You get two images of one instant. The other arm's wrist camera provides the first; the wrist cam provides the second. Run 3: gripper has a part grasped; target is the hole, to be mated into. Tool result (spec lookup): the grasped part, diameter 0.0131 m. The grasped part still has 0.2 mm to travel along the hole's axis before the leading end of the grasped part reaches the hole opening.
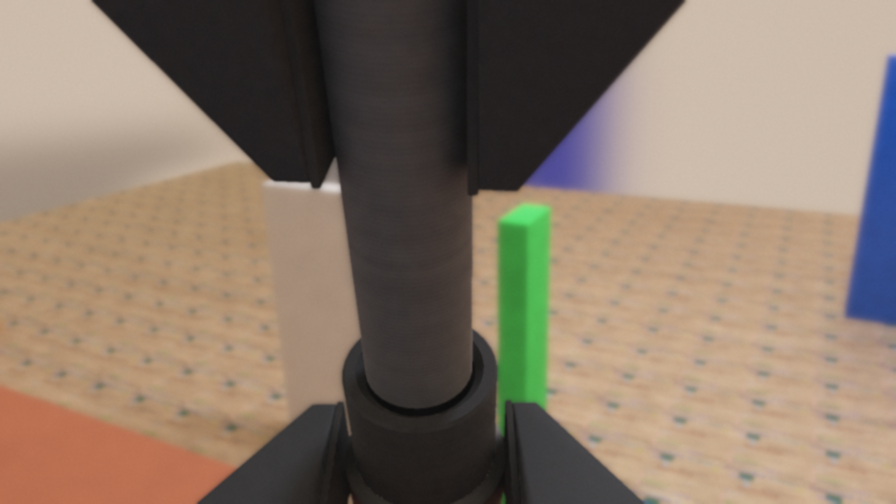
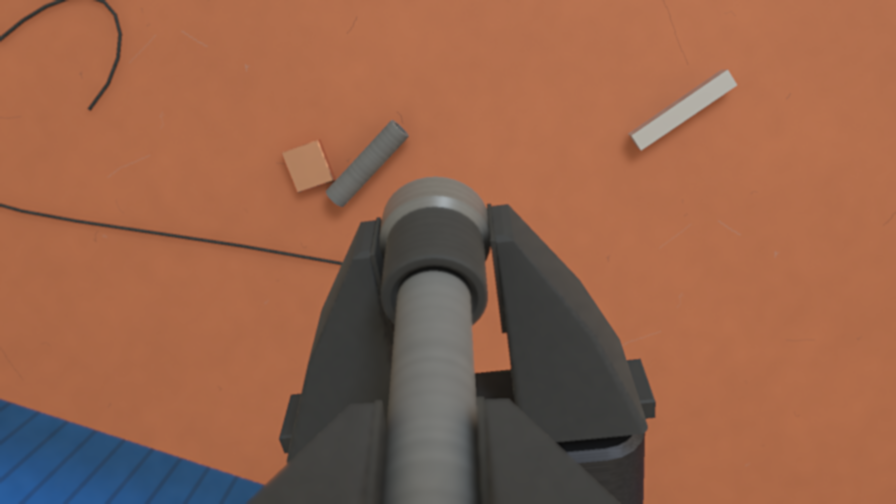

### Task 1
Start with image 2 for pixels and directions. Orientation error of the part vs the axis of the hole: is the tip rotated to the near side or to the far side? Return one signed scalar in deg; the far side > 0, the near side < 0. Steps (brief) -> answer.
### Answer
If it were straight, the part would be seen about 40° from end-on
It's seen about 40° from end-on
Its tail end leans 40 - 40 = 0°
Answer: 0
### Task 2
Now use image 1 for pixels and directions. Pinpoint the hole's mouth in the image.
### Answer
(419, 366)
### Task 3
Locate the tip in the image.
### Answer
(418, 365)
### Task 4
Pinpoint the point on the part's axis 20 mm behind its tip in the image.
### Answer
(410, 236)
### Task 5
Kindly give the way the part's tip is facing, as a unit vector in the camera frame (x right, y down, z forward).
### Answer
[0.02, 0.78, 0.62]
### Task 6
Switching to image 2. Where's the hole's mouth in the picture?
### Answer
(434, 299)
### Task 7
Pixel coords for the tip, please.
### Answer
(433, 300)
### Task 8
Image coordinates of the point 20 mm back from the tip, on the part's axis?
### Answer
(432, 383)
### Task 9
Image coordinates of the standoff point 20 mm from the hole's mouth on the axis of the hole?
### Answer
(433, 382)
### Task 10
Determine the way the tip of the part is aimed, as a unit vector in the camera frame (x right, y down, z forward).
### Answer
[-0.01, -0.59, 0.81]
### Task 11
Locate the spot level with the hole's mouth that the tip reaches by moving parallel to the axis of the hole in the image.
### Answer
(433, 299)
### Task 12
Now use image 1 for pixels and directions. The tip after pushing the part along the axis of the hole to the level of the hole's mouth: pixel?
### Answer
(418, 366)
